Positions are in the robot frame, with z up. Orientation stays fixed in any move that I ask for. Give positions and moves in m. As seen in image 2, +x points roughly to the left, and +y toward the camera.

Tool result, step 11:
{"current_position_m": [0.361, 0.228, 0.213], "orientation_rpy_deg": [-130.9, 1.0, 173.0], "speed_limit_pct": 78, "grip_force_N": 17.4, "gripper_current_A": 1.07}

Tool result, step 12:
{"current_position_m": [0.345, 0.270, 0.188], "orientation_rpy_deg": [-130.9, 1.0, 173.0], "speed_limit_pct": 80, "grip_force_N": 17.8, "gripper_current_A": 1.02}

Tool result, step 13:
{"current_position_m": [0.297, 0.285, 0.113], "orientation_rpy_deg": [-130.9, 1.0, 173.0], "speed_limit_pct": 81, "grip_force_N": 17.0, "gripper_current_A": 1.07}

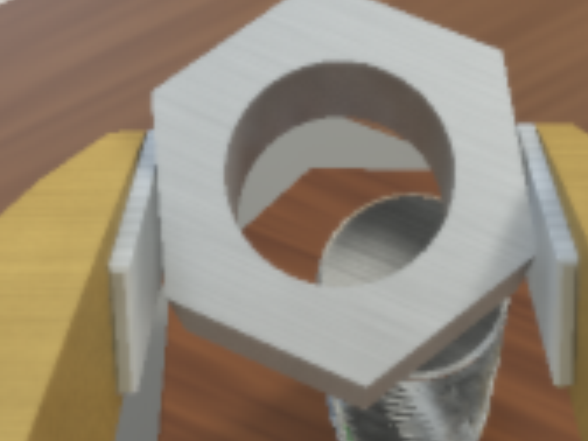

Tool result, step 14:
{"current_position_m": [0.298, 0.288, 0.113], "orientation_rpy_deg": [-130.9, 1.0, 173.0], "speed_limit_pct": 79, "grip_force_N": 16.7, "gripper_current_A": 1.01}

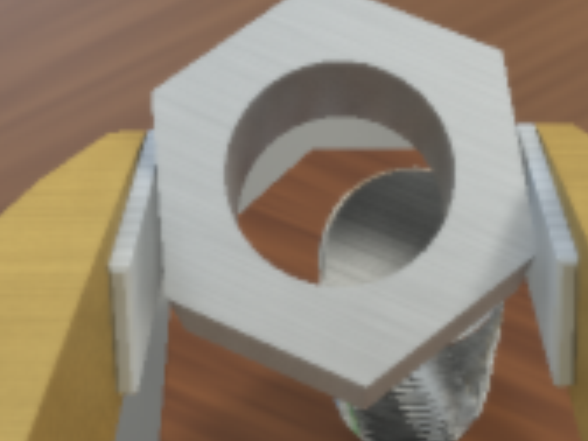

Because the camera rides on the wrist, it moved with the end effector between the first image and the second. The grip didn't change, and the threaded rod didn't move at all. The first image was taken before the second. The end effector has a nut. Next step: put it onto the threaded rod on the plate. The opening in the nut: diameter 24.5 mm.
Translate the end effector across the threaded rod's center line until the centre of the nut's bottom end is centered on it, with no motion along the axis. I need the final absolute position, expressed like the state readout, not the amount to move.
[0.290, 0.292, 0.113]
